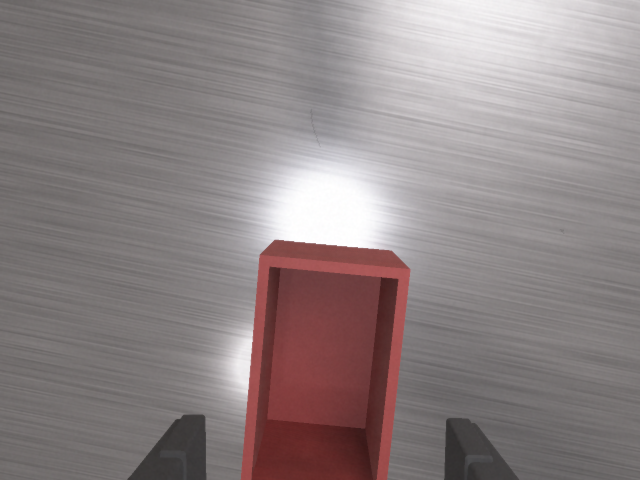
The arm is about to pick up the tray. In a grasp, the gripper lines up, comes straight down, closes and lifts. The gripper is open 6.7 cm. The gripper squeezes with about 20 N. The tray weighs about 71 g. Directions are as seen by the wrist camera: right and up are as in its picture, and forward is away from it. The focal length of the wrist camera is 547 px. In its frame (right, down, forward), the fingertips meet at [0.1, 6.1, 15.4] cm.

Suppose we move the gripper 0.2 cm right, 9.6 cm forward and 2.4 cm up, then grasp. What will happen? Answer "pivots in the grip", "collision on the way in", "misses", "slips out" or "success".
success

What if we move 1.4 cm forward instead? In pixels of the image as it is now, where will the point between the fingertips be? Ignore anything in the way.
[324, 437]

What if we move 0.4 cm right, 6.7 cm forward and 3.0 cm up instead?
[333, 316]

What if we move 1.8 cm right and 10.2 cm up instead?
[388, 92]

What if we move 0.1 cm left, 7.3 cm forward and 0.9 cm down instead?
[320, 408]
